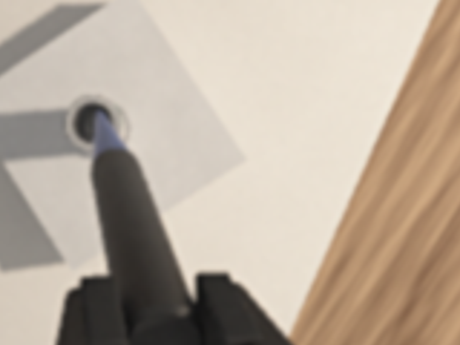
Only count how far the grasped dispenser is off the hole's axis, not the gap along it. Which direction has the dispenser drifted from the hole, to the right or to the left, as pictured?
It has drifted to the right.
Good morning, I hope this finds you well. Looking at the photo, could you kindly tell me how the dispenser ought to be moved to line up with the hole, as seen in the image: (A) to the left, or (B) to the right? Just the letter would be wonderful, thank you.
A
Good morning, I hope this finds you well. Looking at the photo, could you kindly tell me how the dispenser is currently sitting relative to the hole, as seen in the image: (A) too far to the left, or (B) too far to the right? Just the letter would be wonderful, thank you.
B
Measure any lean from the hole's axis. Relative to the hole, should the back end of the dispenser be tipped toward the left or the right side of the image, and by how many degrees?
Toward the left side, 8 degrees
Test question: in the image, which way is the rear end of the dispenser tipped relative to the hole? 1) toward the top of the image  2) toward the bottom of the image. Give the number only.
2
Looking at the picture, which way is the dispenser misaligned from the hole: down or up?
Up
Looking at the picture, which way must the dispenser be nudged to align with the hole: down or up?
Down
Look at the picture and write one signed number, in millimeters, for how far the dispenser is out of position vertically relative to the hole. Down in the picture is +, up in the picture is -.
-2.0 mm
